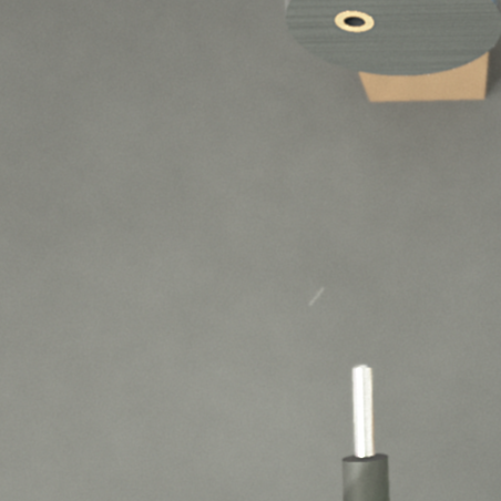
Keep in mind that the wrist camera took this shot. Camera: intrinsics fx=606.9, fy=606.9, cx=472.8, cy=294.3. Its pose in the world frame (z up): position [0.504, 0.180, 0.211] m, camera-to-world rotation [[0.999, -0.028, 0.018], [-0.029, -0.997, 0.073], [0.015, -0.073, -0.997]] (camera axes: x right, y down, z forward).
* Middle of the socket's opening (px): (354, 21)
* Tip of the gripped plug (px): (362, 364)
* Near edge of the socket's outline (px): (354, 15)
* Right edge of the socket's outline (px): (365, 22)
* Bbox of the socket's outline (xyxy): [343, 15, 365, 27]
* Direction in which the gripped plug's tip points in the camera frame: [-0.04, -1.00, 0.07]
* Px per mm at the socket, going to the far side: 2.6
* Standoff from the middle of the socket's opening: 68.8 mm
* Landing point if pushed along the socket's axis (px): (357, 28)
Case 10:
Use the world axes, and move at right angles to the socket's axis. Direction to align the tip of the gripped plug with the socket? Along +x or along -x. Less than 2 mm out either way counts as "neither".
neither
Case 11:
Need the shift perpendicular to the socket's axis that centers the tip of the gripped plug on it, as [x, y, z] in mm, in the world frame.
[-0.1, 0.0, 2.6]
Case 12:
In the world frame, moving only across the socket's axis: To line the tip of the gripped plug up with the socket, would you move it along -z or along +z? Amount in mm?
2.6 mm +z
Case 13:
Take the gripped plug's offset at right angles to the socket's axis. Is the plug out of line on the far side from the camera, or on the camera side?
On the far side from the camera, 2.5 mm.
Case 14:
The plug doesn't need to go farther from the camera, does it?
No, it doesn't.
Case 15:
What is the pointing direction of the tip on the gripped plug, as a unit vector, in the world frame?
[-0.01, 1.00, 0.00]
